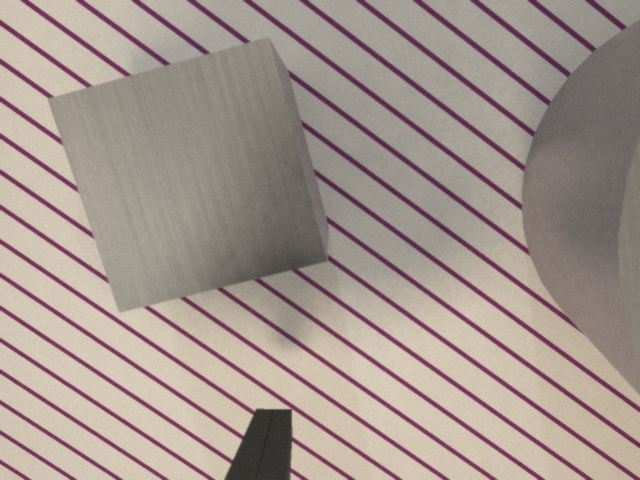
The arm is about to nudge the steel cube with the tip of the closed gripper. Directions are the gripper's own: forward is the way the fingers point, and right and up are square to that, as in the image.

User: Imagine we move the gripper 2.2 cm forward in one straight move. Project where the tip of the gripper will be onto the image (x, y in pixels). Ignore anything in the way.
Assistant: (283, 380)

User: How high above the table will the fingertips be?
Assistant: 1.1 cm

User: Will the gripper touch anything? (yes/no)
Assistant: no
